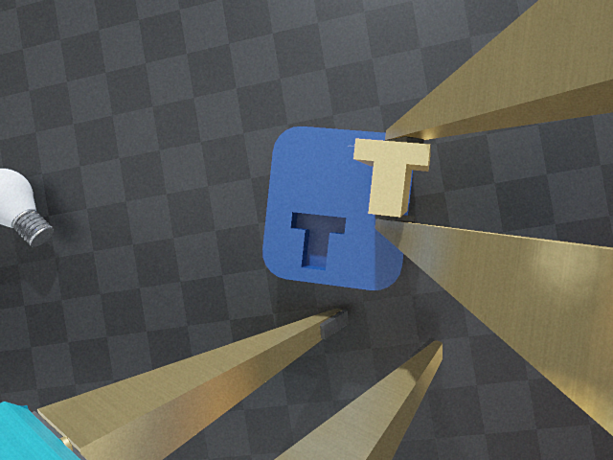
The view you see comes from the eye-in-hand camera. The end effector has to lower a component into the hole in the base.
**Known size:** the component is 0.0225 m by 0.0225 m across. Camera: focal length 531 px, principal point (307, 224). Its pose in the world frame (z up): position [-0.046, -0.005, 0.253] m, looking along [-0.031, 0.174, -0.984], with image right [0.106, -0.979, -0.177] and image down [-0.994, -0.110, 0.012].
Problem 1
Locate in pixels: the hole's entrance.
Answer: (316, 242)
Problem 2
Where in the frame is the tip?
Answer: (397, 181)
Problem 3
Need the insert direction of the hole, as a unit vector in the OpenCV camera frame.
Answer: [0.18, -0.01, 0.98]
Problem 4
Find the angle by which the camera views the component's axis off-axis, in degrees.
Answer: 4 degrees
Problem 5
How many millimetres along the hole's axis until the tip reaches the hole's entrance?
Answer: Can't tell exactly when looking along the axis: probably 7 to 31 mm. A look from the side would settle it.
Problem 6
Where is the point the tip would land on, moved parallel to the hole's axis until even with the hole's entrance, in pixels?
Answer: (398, 183)
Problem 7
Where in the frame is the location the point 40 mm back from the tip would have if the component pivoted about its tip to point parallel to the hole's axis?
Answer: (396, 172)
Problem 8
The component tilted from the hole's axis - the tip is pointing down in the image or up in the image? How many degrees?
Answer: up, 3 degrees
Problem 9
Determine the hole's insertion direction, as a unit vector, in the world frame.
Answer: [0.00, 0.00, -1.00]
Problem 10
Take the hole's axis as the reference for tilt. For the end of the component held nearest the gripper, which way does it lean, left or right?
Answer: left
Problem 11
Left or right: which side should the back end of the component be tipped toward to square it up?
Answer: Right
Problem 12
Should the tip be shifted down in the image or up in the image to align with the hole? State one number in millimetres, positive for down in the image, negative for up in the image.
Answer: 24
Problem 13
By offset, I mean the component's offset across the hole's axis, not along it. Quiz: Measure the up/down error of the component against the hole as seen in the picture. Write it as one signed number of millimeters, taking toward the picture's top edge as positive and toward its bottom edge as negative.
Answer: +24 mm
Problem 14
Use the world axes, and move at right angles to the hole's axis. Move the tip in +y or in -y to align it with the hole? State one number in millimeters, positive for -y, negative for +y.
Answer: -31
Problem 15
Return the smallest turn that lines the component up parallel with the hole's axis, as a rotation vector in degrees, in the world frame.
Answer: [3, 3, 0]
